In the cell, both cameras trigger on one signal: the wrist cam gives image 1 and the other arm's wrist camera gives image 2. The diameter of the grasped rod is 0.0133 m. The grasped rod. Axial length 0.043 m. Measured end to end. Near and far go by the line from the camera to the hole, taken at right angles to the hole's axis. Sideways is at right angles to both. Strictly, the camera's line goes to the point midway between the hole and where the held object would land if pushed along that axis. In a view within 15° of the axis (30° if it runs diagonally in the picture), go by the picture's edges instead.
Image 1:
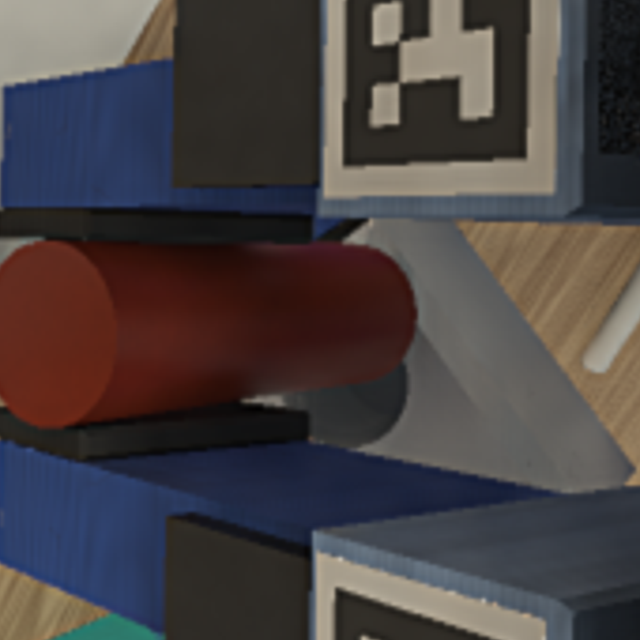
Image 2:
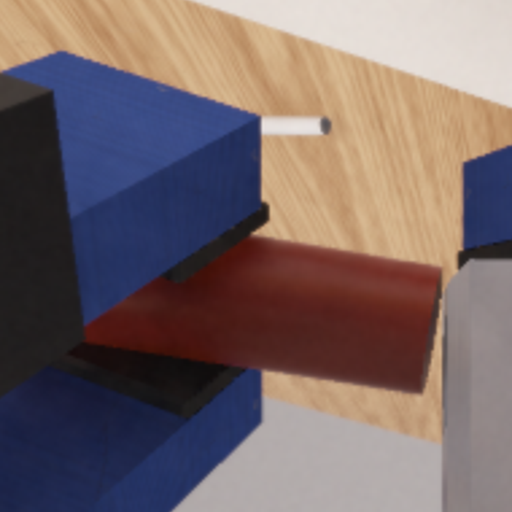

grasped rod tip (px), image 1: [354, 313]
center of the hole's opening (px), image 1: [341, 379]
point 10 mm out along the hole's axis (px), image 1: [300, 397]
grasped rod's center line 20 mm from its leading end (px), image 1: [233, 321]
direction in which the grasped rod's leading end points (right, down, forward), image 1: [0.61, 0.00, 0.79]
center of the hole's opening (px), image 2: [444, 372]
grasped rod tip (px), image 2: [432, 331]
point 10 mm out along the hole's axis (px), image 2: [348, 372]
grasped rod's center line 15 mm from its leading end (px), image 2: [283, 306]
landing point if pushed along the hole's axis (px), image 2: [445, 331]
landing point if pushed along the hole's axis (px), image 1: [360, 311]

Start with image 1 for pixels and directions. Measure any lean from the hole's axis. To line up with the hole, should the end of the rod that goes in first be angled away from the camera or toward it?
away

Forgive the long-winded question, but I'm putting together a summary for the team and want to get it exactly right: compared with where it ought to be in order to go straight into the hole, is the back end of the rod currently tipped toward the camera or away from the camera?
Away

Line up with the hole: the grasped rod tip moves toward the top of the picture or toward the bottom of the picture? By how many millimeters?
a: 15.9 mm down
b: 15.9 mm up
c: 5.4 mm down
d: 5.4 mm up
c

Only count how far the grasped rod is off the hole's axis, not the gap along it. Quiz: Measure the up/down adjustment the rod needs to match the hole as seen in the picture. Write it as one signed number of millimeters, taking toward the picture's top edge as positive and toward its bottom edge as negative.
-5.4 mm

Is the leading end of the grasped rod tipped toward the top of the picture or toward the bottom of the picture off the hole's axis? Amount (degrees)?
8 deg down

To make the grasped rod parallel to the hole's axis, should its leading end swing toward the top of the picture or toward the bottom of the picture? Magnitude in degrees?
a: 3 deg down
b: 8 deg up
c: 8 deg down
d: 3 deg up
b

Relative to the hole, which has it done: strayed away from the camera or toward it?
toward
